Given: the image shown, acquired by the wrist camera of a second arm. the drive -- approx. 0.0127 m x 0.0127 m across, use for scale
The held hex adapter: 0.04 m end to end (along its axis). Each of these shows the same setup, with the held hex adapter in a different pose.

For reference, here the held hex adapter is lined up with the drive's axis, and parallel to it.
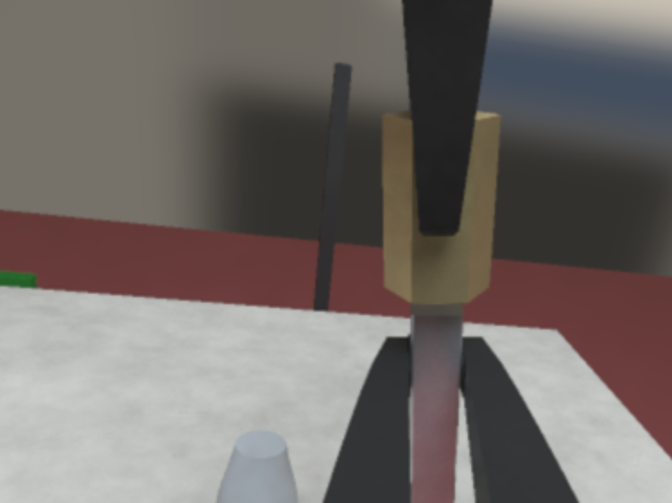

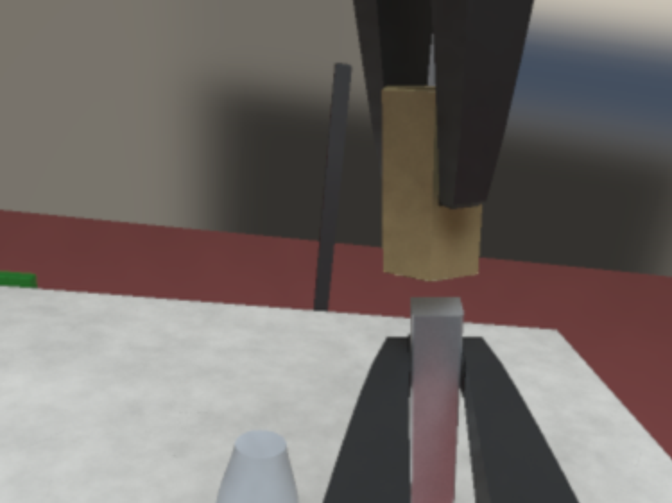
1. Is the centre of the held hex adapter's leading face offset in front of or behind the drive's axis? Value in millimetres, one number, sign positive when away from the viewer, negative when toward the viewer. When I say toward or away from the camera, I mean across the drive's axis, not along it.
2.3
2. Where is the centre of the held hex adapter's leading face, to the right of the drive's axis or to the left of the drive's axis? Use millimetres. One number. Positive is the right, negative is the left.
-1.7
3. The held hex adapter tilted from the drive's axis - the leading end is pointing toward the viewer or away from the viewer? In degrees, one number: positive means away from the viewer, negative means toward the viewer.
-1
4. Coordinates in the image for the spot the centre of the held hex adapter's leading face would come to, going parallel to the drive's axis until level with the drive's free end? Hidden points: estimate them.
[429, 302]
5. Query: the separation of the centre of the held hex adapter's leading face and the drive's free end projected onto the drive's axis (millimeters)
9.7

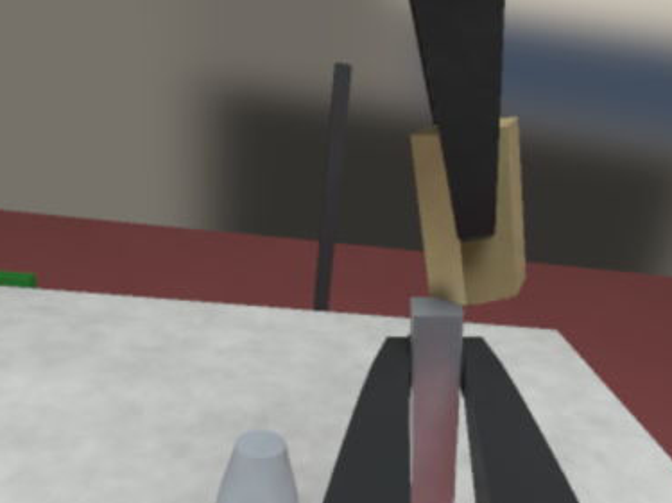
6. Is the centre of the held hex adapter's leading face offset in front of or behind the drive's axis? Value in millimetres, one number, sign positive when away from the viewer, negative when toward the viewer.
9.6
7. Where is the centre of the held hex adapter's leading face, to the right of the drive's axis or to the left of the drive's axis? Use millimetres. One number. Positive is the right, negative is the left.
10.4
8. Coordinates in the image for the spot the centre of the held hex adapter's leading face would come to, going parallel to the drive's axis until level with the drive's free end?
[477, 293]
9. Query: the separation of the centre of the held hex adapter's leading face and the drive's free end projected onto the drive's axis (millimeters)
1.8

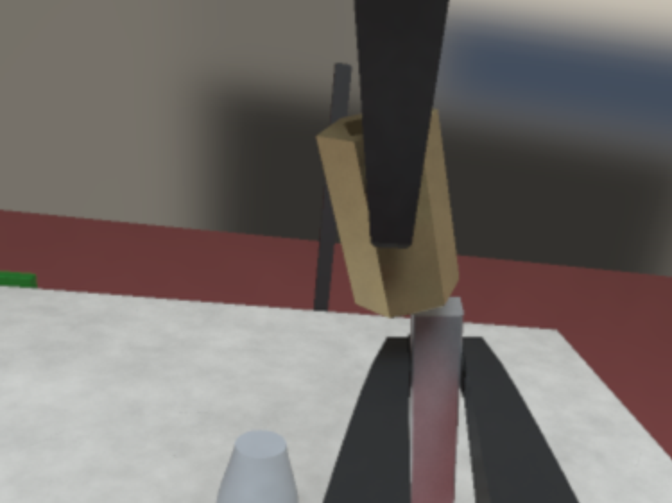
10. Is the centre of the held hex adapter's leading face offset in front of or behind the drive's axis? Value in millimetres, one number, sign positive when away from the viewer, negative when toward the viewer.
-3.5
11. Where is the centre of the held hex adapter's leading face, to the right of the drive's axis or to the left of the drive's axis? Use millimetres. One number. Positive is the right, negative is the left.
-7.0
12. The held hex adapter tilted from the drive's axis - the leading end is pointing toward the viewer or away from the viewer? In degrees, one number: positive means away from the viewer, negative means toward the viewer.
8
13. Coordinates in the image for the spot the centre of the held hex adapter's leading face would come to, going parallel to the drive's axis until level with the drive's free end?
[407, 310]
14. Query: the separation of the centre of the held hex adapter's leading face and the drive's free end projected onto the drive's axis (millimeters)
4.9
